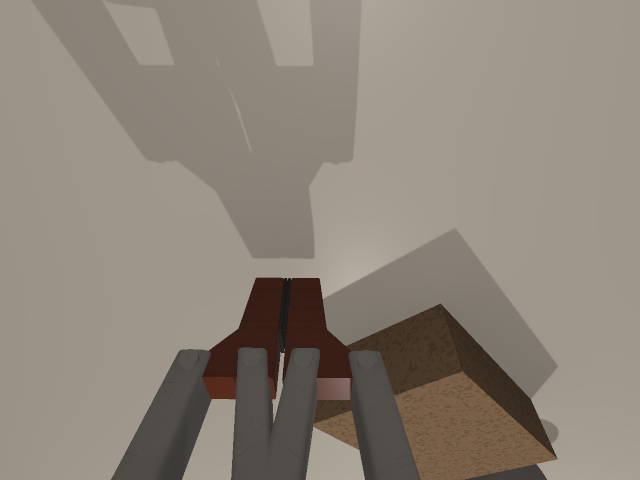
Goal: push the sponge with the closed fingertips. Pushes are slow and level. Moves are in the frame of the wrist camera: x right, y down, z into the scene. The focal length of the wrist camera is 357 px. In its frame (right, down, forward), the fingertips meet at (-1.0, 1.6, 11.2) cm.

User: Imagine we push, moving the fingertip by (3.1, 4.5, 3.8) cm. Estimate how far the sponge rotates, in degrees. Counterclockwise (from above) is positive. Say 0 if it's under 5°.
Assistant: 9

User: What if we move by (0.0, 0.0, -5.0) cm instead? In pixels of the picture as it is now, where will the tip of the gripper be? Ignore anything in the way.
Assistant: (263, 330)
